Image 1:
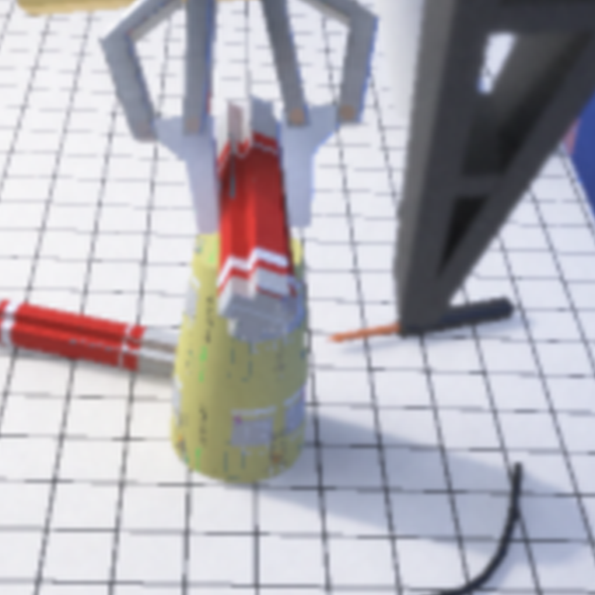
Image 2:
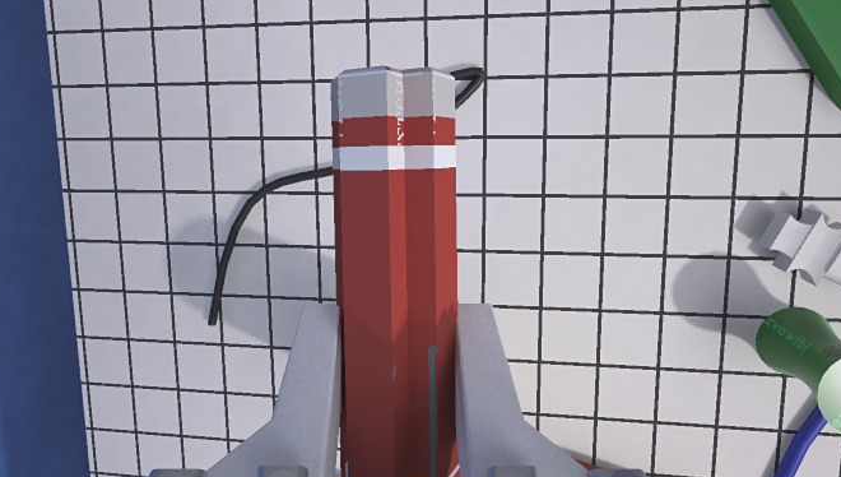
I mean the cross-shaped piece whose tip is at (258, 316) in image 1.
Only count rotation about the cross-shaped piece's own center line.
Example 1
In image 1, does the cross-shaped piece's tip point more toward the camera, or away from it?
Toward
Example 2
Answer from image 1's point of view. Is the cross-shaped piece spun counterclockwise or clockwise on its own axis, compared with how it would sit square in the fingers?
Clockwise
